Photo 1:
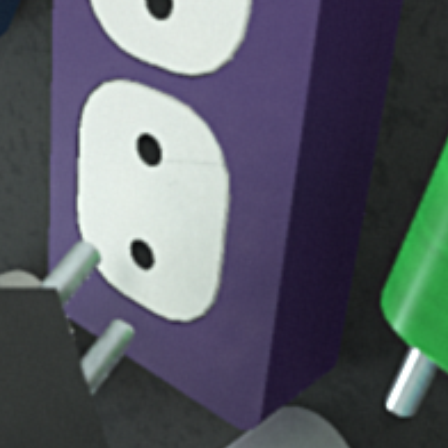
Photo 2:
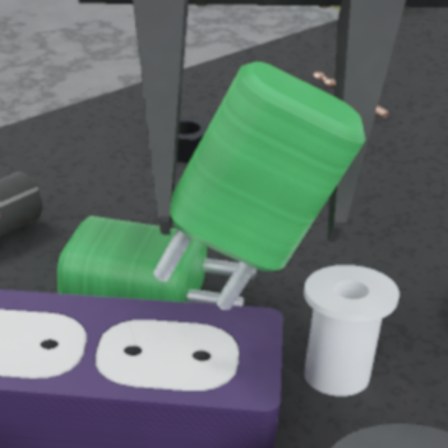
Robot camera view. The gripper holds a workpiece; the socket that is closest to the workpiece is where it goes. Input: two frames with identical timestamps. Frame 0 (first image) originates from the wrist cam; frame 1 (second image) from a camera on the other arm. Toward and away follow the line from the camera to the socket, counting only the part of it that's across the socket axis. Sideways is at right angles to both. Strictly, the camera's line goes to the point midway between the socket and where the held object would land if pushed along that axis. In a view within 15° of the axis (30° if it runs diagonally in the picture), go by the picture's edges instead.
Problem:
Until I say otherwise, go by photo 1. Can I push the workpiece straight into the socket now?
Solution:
Not yet. Swing the workpiece's tail end 21 degrees up in the image and 14 degrees towards the camera, pivoting on its tip. Move the workpiece 0.0091 m up in the image and 0.0018 m away from the camera. Then guide it straight in.
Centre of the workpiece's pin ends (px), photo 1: [109, 290]
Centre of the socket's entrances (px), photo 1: [145, 203]
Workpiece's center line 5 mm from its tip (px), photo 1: [88, 315]
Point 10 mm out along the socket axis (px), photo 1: [100, 225]
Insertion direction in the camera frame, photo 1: [0.73, -0.30, 0.61]
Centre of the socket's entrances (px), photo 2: [167, 353]
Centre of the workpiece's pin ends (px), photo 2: [191, 291]
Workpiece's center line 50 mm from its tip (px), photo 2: [288, 128]
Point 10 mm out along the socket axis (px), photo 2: [168, 323]
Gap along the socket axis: 0.0155 m
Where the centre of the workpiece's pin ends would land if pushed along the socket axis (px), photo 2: [188, 338]
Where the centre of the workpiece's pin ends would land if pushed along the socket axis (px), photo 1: [179, 252]
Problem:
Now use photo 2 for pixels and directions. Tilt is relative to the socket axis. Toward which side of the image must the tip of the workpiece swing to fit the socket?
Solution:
Right
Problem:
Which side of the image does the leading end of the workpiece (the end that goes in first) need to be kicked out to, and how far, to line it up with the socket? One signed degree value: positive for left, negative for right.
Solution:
-25°
